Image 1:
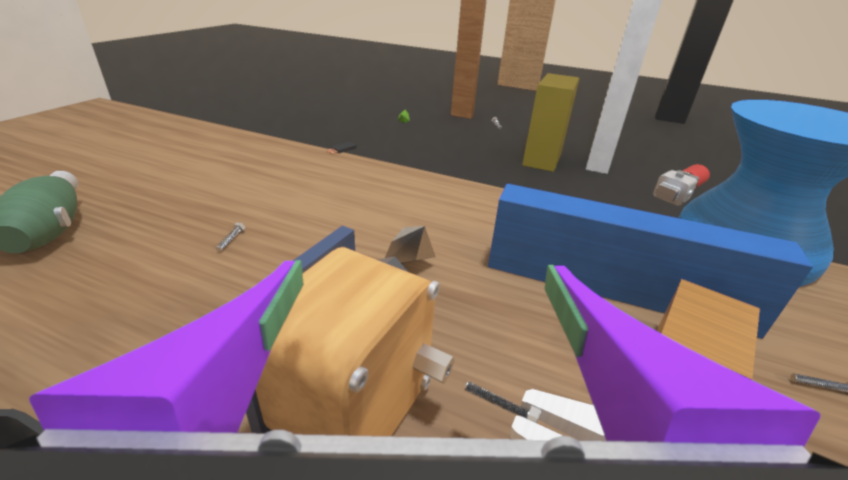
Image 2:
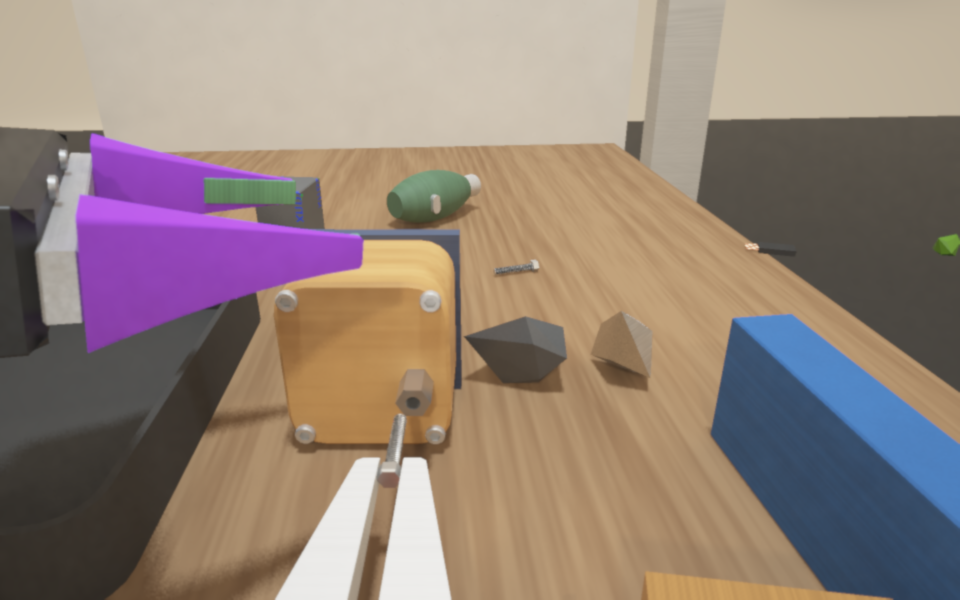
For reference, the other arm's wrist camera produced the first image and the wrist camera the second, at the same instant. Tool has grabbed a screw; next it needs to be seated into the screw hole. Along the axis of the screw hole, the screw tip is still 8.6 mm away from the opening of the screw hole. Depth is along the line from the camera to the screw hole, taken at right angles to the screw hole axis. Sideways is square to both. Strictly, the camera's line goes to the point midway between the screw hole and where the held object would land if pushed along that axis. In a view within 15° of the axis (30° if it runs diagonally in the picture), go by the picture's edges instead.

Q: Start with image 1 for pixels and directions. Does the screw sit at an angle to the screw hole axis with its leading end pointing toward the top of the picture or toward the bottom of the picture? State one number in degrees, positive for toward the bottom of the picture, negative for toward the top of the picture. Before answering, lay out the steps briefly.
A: Leading end at x=466, y=385
20 mm back along its center line: x=520, y=411
If it were straight, that would be at x=520, y=411
The difference has a component of 0.1 px toward the bottom of the picture
At about 3.06 px/mm, that's 0.1 / 3.06 = 0.0 mm
Its rear end leans asin(0.0 / 20) = 0° that way
Final answer: 0

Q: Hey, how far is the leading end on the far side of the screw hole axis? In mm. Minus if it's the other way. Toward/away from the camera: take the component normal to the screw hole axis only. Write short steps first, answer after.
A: Image 1: leading end at x=466, y=385, screw hole at x=448, y=370
Image 2: leading end at x=400, y=419, screw hole at x=412, y=403
Let g be the gap along the axis, d the offset away from image 1's camera, and s the offset downward in image 1
s ≈ 2.1 mm
In image 1 it looks 8.0 mm out along the axis: 0.98 g + 0.22 d = 8.0
In image 2 it looks -2.9 mm across the axis (right is positive): 0.75 d - 0.67 s = -2.9
Solving: g = 8.6 mm, d = -2.0 mm
Final answer: -2.0
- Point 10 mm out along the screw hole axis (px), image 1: x=473, y=382
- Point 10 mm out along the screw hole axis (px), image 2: x=409, y=422
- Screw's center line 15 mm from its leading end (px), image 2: x=394, y=451
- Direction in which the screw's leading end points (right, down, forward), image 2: [0.00, -0.44, 0.90]
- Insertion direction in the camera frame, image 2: [0.01, -0.43, 0.90]
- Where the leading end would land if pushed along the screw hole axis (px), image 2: x=403, y=402
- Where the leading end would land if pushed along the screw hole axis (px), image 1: x=445, y=375
